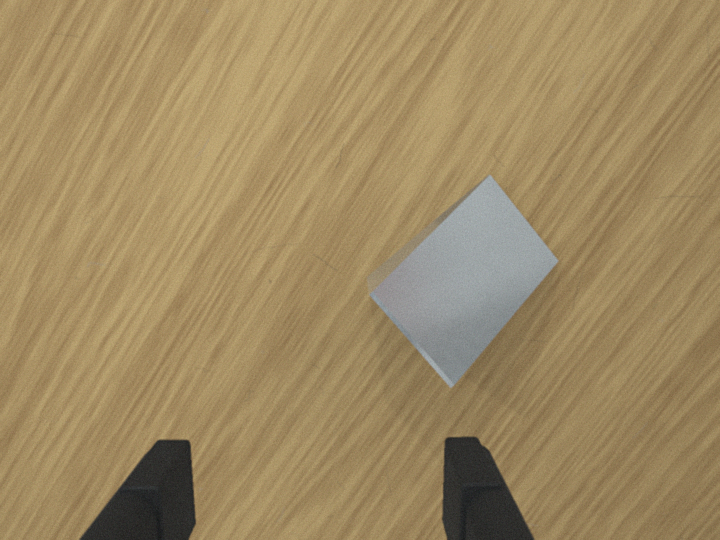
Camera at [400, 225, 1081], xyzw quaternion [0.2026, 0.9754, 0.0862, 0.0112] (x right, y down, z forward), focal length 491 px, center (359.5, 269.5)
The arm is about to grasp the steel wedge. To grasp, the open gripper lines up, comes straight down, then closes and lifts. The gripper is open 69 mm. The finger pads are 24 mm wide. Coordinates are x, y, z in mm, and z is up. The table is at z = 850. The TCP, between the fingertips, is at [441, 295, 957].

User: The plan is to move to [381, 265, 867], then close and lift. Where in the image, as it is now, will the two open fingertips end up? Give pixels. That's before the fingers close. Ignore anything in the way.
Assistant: [352, 253] and [508, 252]

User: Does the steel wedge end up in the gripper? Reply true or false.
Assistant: false

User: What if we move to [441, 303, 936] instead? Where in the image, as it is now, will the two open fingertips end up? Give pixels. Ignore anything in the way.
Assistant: [226, 464] and [440, 462]

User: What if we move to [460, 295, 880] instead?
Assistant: [211, 392] and [370, 391]
